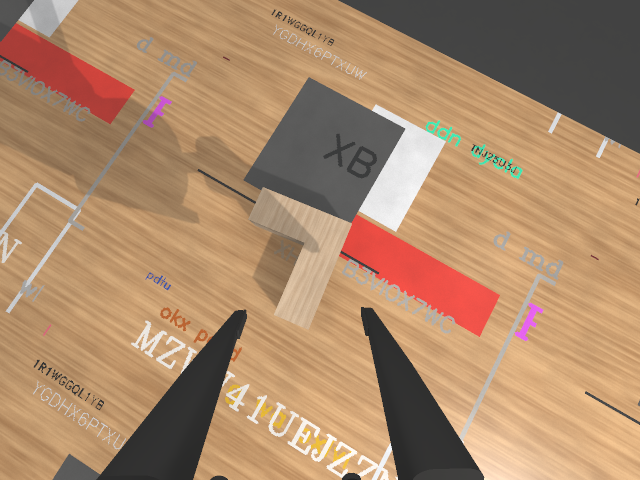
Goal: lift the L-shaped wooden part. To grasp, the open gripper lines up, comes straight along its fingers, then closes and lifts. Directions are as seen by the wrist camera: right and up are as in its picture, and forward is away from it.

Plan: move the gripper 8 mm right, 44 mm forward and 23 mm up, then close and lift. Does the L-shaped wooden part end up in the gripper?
No

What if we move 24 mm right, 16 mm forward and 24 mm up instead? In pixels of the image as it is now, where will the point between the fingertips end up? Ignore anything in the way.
(342, 268)

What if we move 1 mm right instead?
(306, 312)
